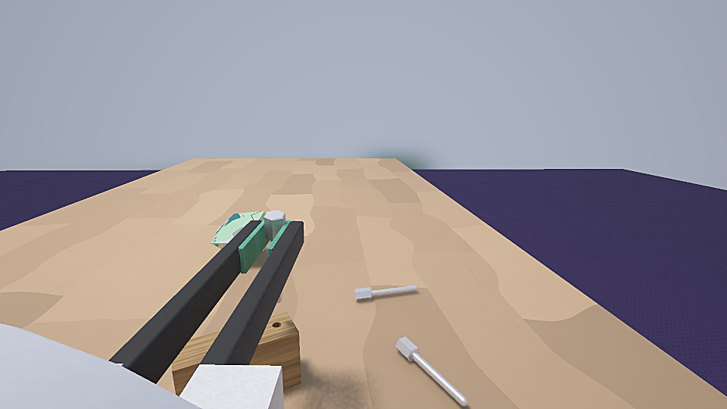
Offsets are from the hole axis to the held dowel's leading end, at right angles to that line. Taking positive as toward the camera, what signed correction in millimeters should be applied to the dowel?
+2 mm
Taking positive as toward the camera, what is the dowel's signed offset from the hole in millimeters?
-2 mm
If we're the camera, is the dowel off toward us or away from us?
away from us
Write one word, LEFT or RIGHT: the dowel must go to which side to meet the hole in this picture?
LEFT
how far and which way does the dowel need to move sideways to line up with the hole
2 mm left
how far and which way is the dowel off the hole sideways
2 mm right
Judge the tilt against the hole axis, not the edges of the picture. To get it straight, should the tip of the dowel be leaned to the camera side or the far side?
Lean it 11° to the camera side.
